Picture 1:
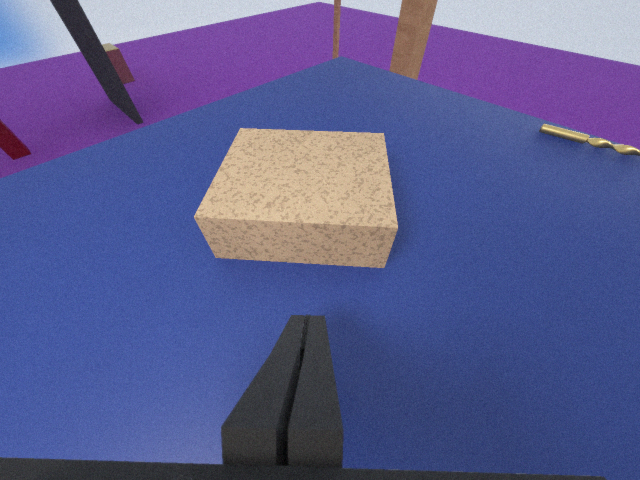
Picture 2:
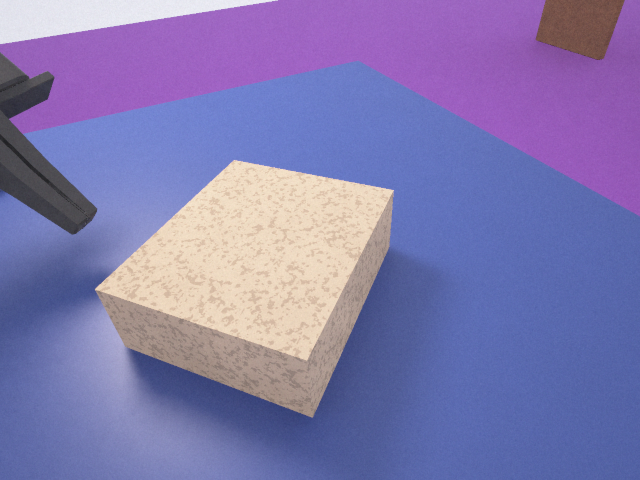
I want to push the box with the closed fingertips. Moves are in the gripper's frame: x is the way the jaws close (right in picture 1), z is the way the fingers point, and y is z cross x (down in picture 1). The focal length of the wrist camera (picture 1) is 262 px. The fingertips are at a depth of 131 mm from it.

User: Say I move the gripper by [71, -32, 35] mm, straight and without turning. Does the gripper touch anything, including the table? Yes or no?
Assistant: No

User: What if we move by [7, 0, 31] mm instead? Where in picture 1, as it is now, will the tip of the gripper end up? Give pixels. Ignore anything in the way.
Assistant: [322, 303]

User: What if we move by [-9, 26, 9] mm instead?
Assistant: [292, 363]
